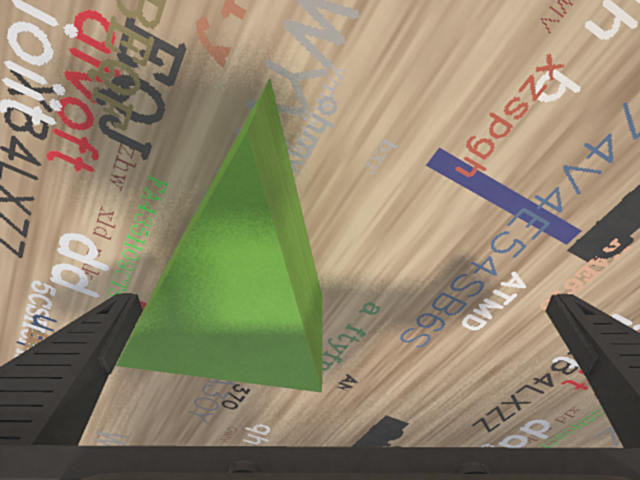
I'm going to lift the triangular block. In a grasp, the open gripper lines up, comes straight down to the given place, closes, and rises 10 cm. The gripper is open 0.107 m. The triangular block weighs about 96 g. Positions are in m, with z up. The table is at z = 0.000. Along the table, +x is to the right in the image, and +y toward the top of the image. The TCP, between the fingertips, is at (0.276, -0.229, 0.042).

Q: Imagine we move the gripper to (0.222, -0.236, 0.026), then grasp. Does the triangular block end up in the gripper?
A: Yes

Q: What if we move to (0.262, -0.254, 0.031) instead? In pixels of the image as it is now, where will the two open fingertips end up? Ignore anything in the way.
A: (128, 335) and (463, 335)

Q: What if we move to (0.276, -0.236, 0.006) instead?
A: (183, 243) and (494, 243)

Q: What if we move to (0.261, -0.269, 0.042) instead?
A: (125, 395) and (463, 396)

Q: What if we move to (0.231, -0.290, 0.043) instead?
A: (52, 435) and (363, 436)

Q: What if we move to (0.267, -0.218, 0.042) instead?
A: (93, 266) and (524, 267)
